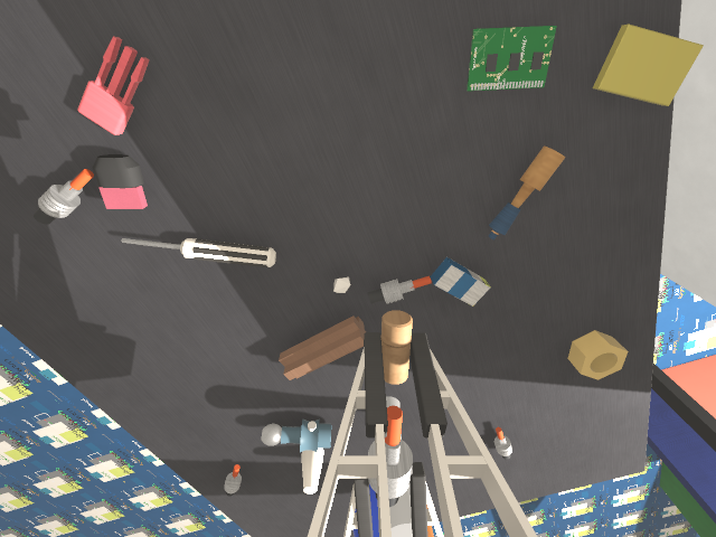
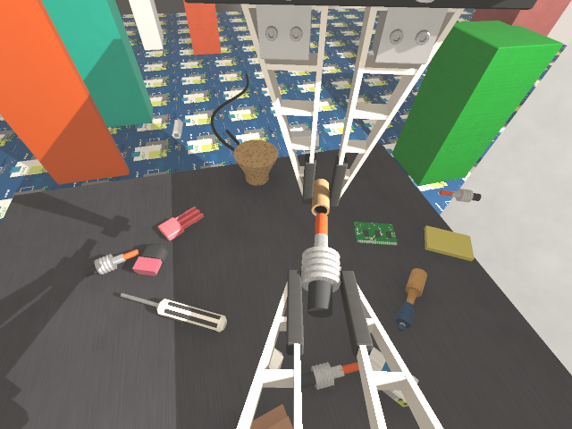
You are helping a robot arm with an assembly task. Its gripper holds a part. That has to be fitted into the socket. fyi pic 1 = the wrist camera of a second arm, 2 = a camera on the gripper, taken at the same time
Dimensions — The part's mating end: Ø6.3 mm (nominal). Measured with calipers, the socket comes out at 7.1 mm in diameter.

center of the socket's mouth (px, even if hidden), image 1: (393, 374)
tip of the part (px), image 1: (393, 412)
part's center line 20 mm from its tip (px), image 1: (391, 448)
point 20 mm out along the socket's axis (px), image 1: (391, 415)
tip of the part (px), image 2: (321, 216)
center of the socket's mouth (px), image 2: (320, 210)
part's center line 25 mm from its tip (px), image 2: (320, 257)
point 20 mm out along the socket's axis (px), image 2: (320, 237)
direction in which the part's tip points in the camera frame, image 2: [0.10, -0.75, 0.66]
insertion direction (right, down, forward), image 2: [0.10, -0.70, 0.71]
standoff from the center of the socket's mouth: 11.6 mm
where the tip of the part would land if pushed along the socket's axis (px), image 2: (321, 202)
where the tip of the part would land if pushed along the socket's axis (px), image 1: (395, 387)
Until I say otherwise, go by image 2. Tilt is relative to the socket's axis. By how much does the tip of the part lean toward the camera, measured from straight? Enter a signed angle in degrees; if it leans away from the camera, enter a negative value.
4°
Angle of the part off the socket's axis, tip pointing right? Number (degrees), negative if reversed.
0
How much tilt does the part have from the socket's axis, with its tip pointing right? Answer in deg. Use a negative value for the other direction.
0
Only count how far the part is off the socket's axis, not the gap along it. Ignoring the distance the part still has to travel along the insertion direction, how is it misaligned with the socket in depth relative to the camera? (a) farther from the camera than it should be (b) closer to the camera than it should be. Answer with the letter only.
b
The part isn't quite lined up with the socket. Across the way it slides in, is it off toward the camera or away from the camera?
toward
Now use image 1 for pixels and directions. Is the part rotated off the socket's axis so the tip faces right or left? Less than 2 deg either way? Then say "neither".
neither
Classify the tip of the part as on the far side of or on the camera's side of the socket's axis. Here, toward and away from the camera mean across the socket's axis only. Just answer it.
camera's side
